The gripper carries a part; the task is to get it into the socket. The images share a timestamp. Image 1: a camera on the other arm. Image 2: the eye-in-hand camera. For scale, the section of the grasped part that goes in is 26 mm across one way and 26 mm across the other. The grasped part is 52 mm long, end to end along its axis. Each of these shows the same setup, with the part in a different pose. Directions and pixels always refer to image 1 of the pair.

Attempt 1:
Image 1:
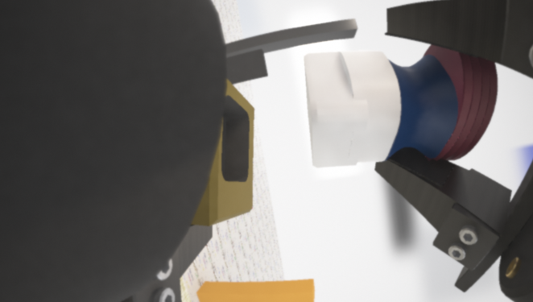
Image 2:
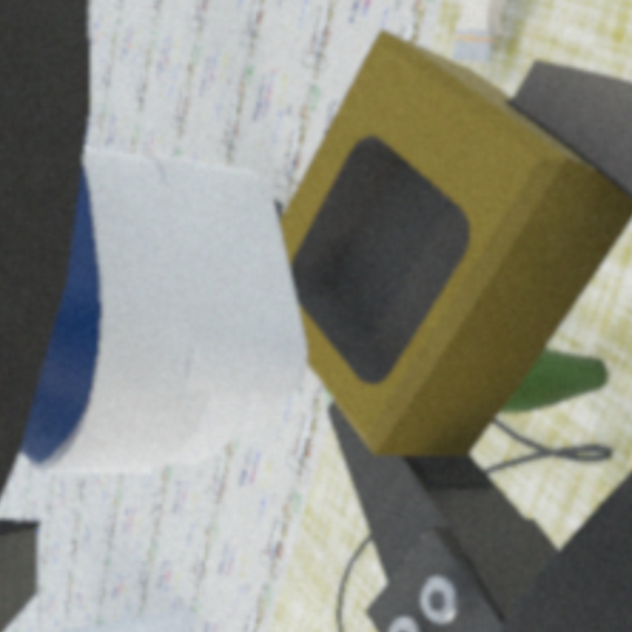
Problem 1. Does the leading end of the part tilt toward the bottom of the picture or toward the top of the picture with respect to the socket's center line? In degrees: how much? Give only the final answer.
Down, 3°

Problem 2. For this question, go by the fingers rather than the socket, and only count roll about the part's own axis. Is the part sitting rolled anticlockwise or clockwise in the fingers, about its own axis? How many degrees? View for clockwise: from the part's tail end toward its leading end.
Anticlockwise, 21°

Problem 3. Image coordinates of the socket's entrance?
[237, 141]

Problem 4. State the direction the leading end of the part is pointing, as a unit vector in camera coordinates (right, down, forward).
[-0.98, 0.06, 0.17]

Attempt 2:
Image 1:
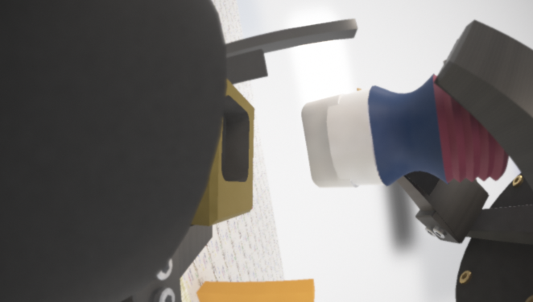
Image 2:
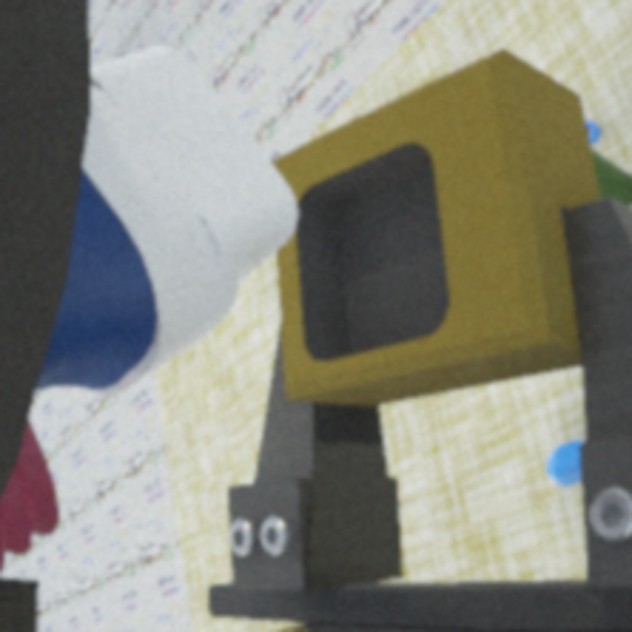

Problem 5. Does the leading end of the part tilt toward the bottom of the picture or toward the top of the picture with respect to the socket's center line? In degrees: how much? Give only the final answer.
Down, 7°

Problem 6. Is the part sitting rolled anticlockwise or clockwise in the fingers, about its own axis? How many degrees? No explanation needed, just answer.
Anticlockwise, 21°

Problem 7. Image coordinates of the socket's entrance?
[237, 141]

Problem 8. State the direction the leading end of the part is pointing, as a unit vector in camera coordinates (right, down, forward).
[-0.70, 0.05, 0.71]
